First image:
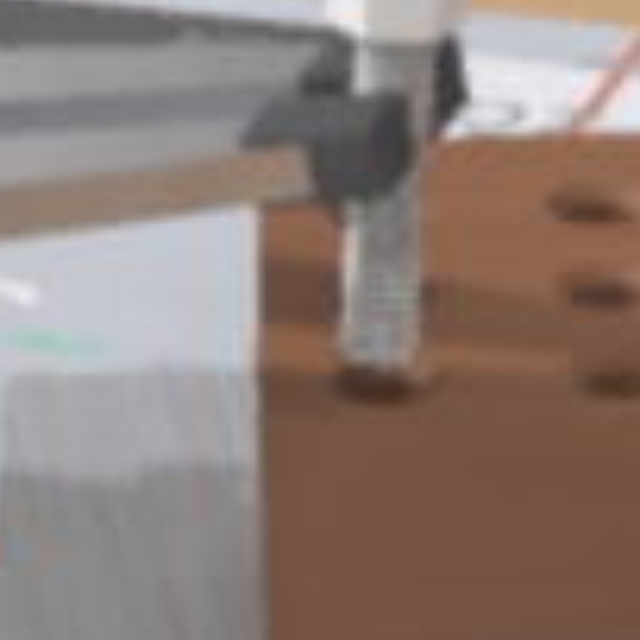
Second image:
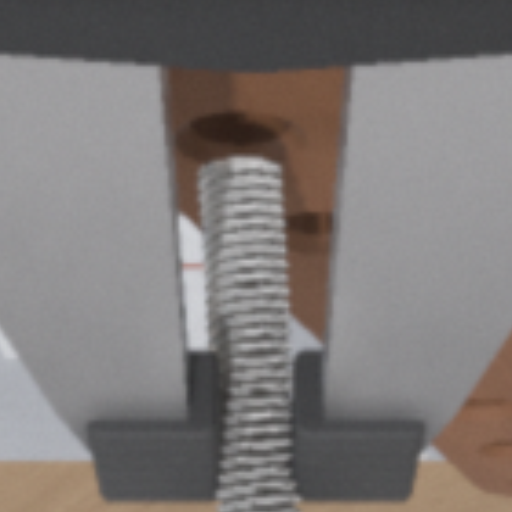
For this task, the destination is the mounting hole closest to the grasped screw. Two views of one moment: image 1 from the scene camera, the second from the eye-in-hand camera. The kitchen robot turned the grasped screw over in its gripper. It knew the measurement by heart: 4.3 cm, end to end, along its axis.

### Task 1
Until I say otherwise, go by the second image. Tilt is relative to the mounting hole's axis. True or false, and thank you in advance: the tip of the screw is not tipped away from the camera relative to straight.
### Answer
True
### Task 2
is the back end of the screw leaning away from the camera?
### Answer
yes
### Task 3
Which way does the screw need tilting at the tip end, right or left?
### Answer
Right
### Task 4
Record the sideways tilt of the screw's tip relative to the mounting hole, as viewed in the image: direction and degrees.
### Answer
Left, 3°
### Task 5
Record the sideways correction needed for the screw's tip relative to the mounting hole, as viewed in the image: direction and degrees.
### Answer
Right, 3°
